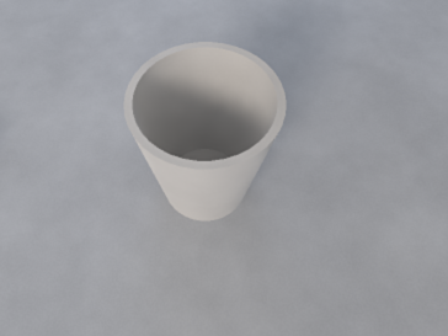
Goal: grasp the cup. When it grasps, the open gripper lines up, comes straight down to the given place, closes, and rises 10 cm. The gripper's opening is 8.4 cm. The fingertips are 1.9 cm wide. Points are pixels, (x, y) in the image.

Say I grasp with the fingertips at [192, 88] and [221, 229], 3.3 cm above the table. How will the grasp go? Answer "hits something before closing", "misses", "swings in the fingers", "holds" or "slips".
holds
